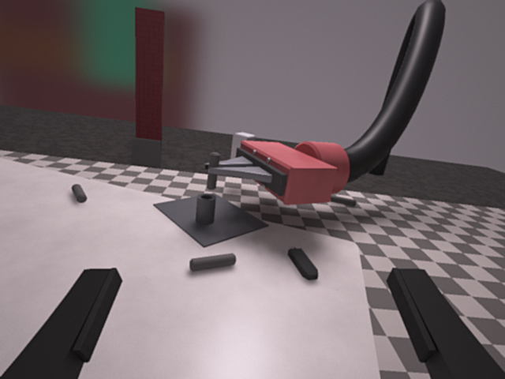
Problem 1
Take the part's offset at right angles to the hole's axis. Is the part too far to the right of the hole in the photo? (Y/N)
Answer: Y
